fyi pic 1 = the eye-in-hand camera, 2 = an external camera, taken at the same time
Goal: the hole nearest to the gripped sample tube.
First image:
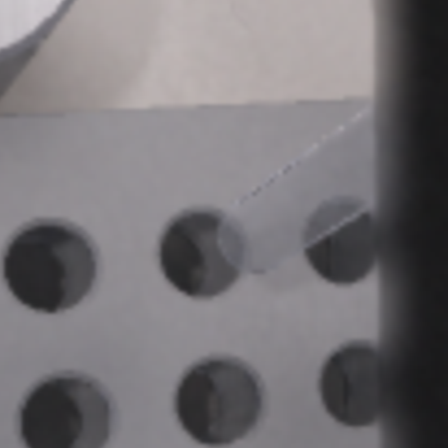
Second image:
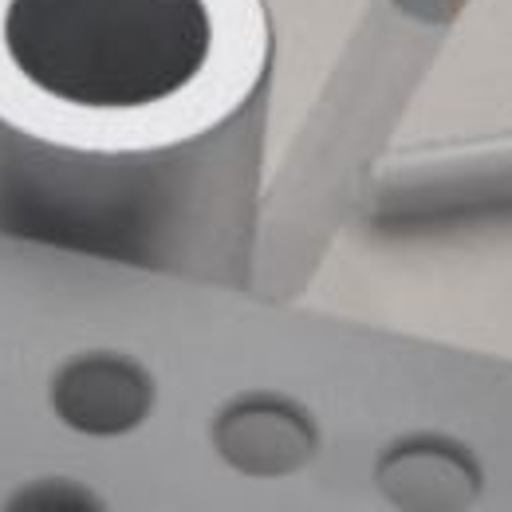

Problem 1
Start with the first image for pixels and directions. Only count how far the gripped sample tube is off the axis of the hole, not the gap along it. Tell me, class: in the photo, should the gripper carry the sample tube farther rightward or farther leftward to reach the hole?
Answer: It should carry it farther rightward.
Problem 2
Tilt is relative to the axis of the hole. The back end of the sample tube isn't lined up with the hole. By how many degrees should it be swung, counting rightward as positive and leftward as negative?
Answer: -14°
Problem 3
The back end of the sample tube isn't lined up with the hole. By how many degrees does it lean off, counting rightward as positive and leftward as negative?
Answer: +14°
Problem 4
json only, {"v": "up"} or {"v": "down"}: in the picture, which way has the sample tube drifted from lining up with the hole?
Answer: {"v": "down"}
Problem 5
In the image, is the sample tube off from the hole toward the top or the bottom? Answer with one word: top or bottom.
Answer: bottom
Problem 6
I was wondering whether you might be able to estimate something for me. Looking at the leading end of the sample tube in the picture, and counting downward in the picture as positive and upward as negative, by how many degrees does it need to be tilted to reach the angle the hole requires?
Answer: -14°
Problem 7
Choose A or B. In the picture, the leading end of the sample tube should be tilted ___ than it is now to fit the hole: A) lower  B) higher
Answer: B
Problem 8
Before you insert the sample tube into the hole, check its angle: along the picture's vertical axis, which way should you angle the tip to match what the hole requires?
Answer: Up
